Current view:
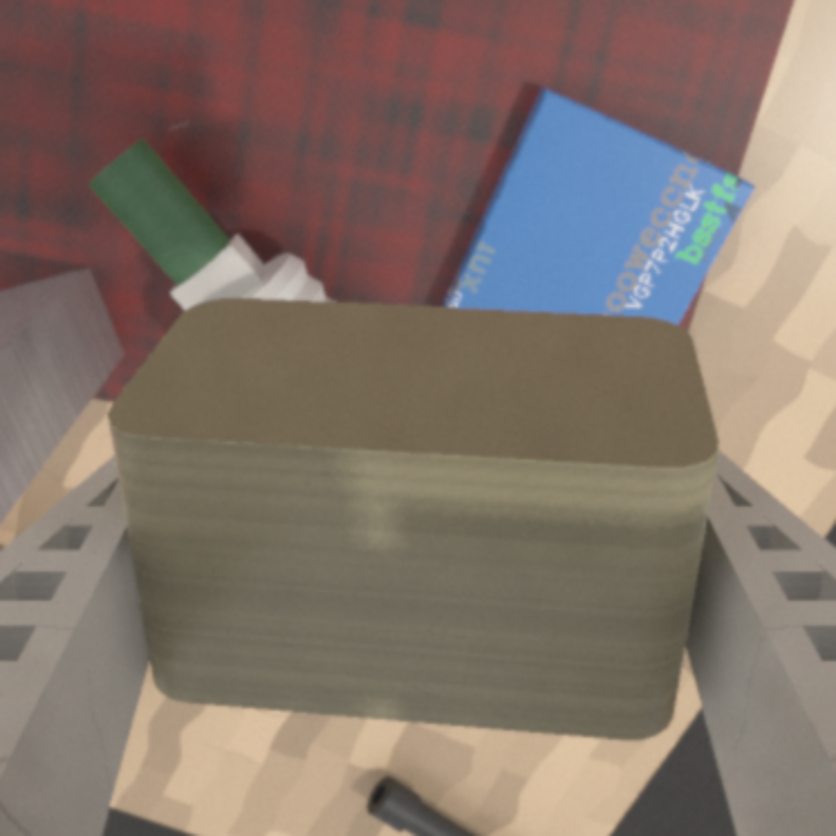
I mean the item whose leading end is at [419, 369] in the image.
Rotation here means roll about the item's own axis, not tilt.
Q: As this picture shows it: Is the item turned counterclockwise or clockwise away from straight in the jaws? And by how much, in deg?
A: clockwise, 6.6°

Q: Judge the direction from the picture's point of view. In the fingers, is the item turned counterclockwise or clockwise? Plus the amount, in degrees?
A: clockwise, 6.6°
